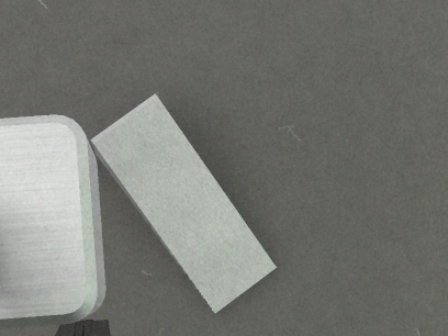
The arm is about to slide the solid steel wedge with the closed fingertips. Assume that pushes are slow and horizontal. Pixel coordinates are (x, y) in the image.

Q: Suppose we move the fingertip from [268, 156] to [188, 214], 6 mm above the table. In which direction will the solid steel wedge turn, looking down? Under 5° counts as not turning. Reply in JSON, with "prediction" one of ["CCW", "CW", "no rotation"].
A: {"prediction": "CW"}

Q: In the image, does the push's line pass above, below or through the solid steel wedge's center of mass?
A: Below it

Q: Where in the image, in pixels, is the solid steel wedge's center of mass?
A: [169, 185]

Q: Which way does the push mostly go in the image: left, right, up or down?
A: left
